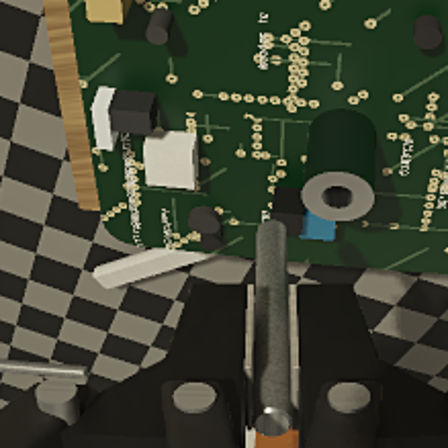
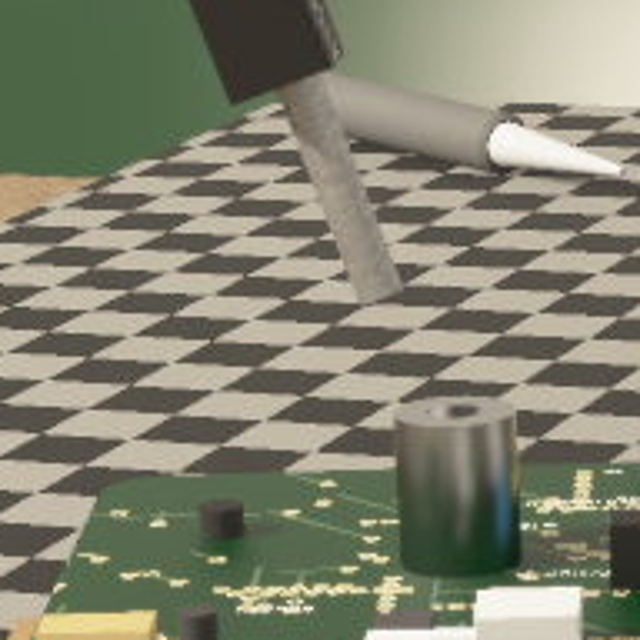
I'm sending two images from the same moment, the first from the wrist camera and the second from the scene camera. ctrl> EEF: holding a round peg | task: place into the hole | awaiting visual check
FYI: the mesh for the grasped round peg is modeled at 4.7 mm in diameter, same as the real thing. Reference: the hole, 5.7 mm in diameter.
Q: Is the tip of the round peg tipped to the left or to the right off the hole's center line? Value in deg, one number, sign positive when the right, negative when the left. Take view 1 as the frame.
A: -5
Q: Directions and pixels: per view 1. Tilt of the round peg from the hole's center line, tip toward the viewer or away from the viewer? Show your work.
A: If it were straight, the round peg would be seen about 50° from end-on
It's seen about 31° from end-on
Its rear end leans 50 - 31 = 19° toward the viewer, so its tip points away from the viewer
=> Away
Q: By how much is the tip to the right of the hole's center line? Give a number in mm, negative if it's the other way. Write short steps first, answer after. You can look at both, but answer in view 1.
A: Tip at (272, 231), hole at (337, 197)
Gap along the axis ≈ 14.3 mm
Pushed straight in, it lands at (280, 167)
Its miss has a component of 59.7 px to the left
Scale that way ≈ 5.83 px/mm
Offset = 59.7 / 5.83 = 10.2 mm
=> -10.2
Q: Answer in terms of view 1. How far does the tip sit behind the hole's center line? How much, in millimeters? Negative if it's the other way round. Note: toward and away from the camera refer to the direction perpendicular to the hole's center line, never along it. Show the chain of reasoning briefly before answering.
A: View 1: tip at (272, 231), hole at (337, 197)
View 2: tip at (382, 299), hole at (454, 411)
Let g be the gap along the axis, d the offset away from view 1's camera, and s the offset to the right in view 1
s ≈ -10.2 mm
In view 1 it looks 6.2 mm out along the axis: 0.73 g + 0.68 d + 0.03 s = 6.2
In view 2 it looks -6.7 mm across the axis (right is positive): 1.0 d + 0.09 s = -6.7
Solving: g = 14.3 mm, d = -5.8 mm
=> -5.8
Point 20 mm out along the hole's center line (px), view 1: (330, 288)
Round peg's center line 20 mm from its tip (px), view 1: (272, 304)
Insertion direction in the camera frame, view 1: [0.11, -0.64, 0.76]
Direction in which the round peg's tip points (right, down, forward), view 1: [0.00, -0.36, 0.93]
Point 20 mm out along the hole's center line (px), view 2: (446, 221)
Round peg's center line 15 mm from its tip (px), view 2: (328, 159)
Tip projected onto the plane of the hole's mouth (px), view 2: (389, 438)
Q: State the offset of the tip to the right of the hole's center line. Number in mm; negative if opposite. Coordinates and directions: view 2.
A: -6.7
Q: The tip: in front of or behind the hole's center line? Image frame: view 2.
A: In front
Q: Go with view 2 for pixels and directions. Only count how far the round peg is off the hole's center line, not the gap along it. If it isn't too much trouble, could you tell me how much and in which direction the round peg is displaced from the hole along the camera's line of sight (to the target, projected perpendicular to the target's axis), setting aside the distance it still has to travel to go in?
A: 9.7 mm toward the camera
